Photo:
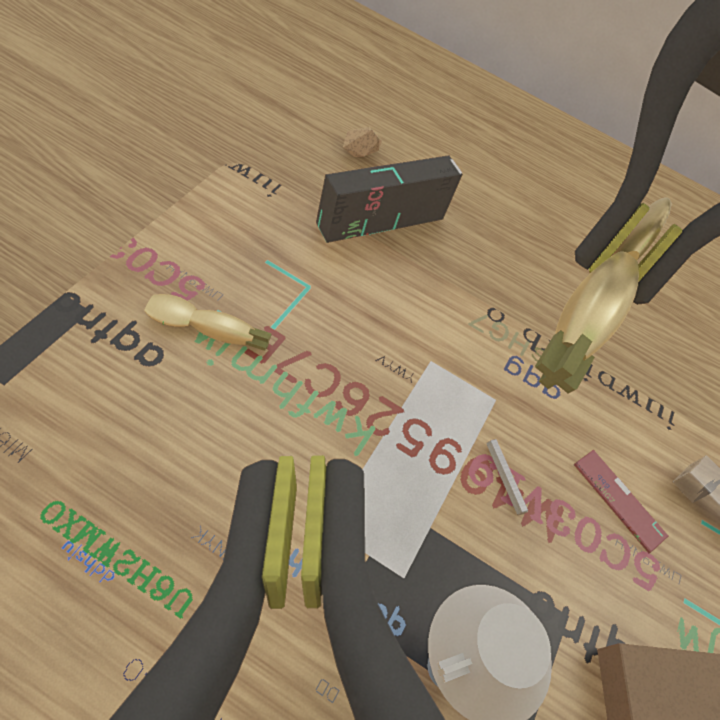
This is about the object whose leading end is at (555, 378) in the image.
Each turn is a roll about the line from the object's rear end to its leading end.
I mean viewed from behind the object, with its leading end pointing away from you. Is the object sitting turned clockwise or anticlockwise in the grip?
Anticlockwise
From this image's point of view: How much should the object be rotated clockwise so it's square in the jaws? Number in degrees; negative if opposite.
-7
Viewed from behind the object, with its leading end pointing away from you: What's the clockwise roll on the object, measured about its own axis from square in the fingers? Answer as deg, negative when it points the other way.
-7
